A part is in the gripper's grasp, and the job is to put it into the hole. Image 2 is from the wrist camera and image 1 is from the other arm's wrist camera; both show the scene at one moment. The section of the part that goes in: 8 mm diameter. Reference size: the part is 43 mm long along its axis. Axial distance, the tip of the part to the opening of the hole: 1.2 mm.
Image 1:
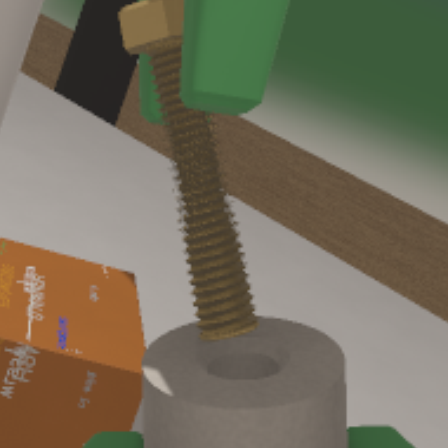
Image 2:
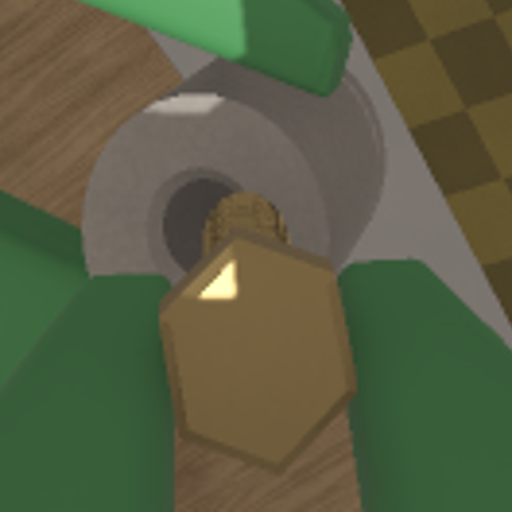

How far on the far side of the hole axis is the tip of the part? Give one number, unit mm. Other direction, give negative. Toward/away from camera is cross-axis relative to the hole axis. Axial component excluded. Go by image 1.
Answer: 4.2
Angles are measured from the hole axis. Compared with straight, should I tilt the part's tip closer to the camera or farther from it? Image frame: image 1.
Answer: Farther from the camera.
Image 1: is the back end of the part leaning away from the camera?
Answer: yes
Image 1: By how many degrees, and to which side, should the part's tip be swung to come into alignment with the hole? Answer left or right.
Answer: 11 degrees, left
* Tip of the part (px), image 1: x=229, y=332
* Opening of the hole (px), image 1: x=243, y=357
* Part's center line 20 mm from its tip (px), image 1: x=197, y=170
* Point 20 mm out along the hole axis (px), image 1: x=239, y=190
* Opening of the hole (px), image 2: x=202, y=232
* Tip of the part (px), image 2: x=245, y=237
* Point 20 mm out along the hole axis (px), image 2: x=135, y=304
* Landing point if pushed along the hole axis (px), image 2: x=248, y=233
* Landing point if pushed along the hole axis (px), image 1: x=229, y=342
